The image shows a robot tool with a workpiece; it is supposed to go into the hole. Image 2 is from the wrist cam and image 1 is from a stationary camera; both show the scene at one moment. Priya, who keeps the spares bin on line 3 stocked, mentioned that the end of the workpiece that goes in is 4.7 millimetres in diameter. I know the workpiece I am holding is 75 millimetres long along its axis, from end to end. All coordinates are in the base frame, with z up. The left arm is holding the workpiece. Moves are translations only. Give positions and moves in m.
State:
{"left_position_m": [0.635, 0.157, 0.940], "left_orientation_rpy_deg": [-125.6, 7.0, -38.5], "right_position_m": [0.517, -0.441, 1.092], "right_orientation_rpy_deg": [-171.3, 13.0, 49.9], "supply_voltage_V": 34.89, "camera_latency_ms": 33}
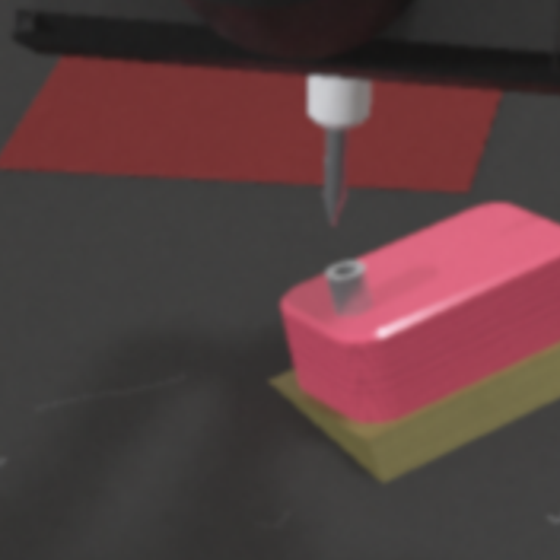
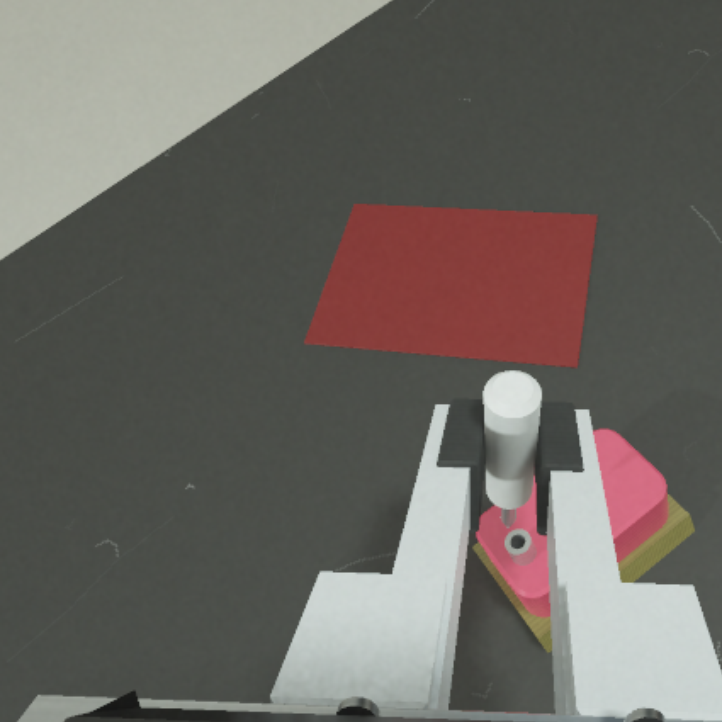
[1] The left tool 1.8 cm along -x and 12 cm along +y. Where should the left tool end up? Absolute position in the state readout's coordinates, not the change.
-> [0.617, 0.277, 0.940]
